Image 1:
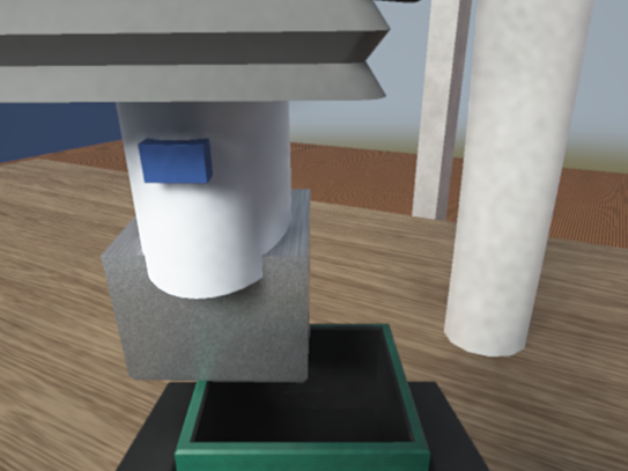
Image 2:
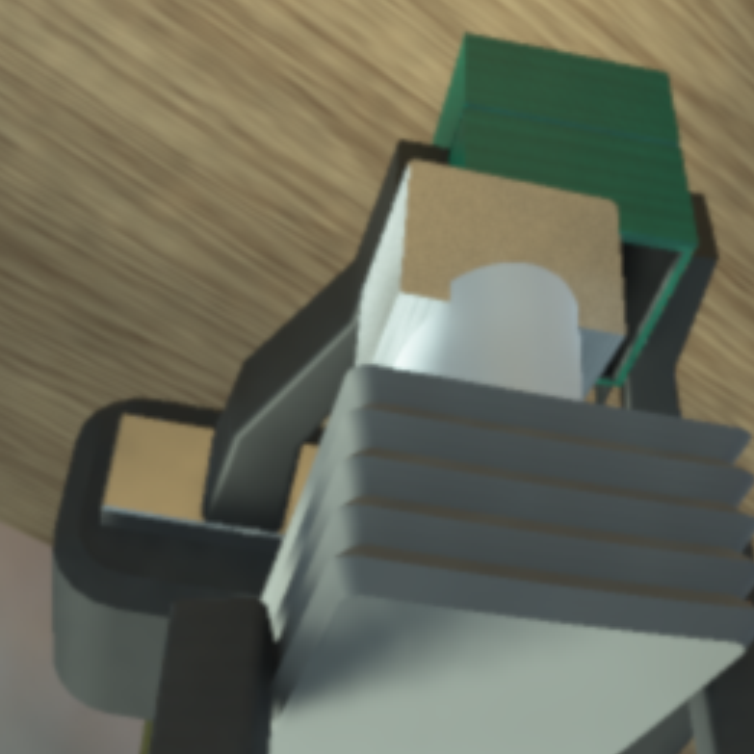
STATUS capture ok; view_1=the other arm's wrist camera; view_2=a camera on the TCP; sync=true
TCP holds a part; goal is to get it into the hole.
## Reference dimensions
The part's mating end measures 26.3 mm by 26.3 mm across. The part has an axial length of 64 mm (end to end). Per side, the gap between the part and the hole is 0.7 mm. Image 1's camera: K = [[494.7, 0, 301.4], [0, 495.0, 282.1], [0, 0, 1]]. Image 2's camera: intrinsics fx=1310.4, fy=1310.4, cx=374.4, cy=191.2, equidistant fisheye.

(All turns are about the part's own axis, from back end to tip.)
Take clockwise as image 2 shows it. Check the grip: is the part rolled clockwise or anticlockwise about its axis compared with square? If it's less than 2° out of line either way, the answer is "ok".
clockwise

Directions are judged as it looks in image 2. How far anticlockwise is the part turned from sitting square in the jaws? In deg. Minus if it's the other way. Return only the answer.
-17

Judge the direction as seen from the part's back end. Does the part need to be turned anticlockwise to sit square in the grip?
yes

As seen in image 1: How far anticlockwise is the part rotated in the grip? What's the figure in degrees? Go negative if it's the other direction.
-17
